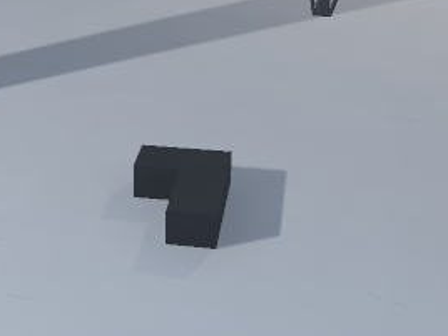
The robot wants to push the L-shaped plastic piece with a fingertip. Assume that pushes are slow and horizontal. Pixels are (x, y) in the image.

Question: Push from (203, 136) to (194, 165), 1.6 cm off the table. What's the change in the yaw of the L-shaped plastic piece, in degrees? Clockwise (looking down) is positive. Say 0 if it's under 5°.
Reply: 0

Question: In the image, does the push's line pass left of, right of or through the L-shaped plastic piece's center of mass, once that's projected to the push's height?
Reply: Through it

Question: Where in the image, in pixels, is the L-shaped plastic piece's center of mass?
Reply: (189, 189)

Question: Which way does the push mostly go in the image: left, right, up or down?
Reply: down
